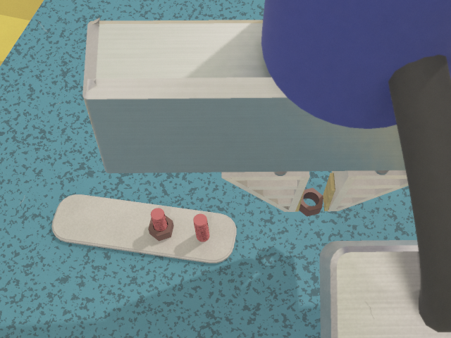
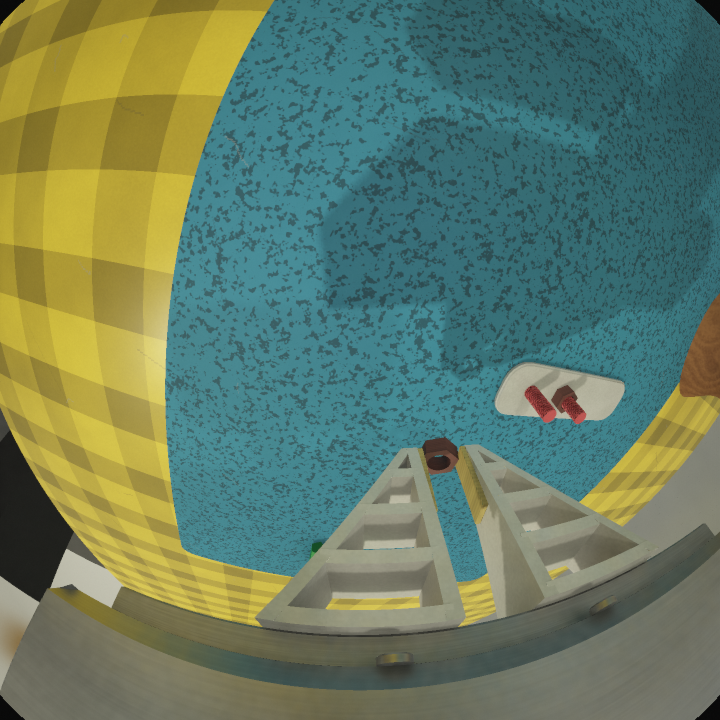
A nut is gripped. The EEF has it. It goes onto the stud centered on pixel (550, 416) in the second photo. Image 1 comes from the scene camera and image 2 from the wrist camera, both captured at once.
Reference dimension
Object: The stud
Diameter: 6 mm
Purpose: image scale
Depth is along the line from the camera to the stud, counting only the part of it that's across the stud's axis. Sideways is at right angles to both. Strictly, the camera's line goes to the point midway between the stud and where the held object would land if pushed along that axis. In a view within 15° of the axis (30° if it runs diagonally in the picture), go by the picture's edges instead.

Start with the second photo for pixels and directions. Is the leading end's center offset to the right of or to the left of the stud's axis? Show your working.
Leading end at [437, 449], stud at [550, 416]
Gap along the axis ≈ 7.4 mm
Pushed straight on, it lands at [431, 431]
Its miss has a component of 110.4 px left
Scale that way ≈ 3.09 px/mm
Offset = 110.4 / 3.09 = 35.7 mm
=> left
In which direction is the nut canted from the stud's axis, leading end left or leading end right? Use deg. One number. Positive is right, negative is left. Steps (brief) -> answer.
Leading end at [437, 449]
10 mm back along its center line: [439, 477]
If it were straight, that would be at [447, 476]
The difference has a component of 6.1 px left
At about 3.74 px/mm, that's 6.1 / 3.74 = 1.6 mm
Its back end leans asin(1.6 / 10) = 9° that way, so its leading end points right
=> 9
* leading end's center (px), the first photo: [308, 205]
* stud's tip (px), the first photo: [200, 219]
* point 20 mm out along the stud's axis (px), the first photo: [196, 195]
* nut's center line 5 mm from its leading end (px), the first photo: [311, 199]
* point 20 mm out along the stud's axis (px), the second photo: [579, 457]
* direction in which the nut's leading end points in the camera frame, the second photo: [0.13, -0.51, 0.85]
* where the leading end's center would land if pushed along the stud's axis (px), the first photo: [307, 214]
